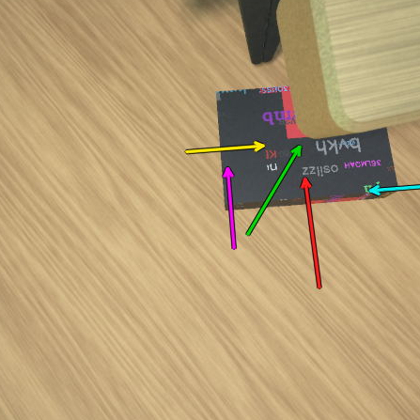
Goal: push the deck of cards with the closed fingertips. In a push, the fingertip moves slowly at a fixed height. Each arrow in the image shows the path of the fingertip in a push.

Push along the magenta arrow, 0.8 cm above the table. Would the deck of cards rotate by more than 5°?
Yes
